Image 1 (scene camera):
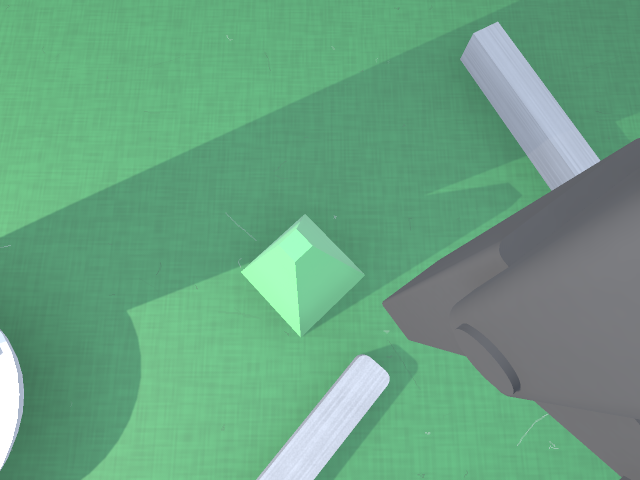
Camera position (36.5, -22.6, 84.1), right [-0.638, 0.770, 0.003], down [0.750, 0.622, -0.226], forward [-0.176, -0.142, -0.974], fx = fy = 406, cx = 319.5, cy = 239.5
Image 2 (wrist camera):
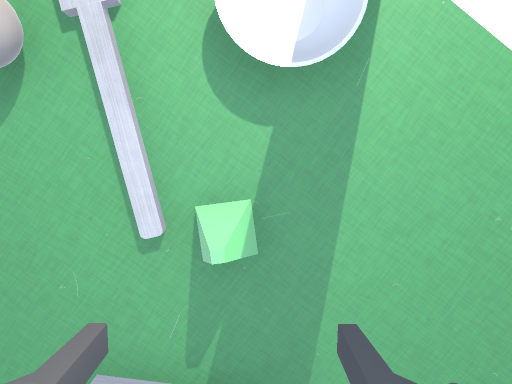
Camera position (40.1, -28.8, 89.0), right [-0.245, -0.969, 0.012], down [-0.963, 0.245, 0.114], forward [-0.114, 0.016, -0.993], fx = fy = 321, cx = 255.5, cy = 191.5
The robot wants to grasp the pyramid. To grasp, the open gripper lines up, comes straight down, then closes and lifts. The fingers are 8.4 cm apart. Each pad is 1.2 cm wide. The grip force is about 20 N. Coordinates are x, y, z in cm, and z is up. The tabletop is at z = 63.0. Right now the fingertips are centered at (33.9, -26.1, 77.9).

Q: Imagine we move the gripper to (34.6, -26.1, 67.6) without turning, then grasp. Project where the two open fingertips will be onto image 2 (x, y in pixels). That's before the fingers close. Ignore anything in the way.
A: (171, 243) and (294, 244)

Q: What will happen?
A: It's held firmly, and lifts cleanly.
